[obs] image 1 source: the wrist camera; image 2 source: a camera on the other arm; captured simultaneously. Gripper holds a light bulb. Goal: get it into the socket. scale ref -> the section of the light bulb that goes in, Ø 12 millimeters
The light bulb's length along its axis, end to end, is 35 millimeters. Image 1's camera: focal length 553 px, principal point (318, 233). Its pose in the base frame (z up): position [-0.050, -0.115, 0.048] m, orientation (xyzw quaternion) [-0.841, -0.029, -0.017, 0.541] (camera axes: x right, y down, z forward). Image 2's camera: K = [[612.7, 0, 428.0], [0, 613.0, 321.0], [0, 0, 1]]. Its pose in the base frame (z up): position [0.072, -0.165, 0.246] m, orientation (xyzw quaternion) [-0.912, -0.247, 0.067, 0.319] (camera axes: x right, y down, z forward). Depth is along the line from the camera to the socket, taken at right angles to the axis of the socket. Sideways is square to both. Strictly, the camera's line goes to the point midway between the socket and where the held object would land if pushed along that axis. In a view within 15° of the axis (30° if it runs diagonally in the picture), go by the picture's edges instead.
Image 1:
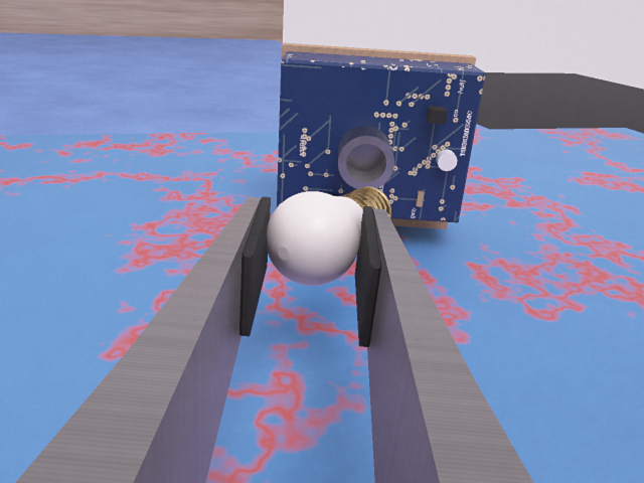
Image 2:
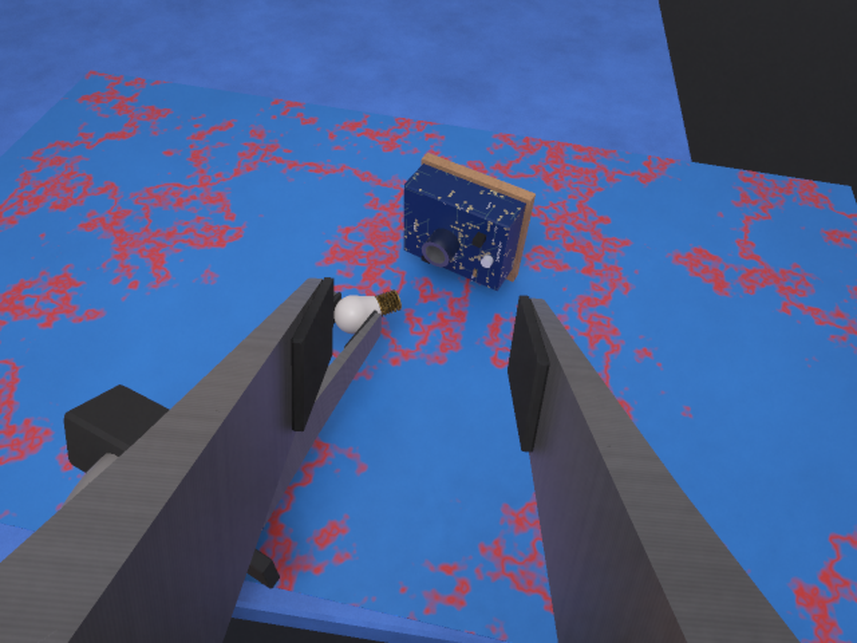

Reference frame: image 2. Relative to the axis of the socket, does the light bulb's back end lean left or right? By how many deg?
31 deg left
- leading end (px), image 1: (371, 208)
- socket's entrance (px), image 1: (366, 163)
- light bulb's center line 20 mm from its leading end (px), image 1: (325, 232)
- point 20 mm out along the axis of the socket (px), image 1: (369, 184)
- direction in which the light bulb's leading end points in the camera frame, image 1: [0.58, -0.29, 0.76]
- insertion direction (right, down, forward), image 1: [0.03, -0.41, 0.91]
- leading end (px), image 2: (397, 299)
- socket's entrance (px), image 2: (435, 254)
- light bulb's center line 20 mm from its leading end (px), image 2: (362, 311)
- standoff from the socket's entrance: 40.1 mm
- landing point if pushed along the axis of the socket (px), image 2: (434, 253)
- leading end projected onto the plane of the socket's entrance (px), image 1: (364, 161)
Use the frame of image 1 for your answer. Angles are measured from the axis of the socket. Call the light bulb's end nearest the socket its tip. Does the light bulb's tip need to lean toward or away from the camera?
It needs to lean toward the camera.
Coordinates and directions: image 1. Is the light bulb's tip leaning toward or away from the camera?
It's leaning away from the camera.
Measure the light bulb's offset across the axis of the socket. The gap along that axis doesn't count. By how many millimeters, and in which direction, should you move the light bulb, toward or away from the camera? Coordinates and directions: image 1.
0.9 mm away from the camera
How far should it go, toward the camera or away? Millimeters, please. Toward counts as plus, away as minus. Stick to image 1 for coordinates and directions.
-0.9 mm
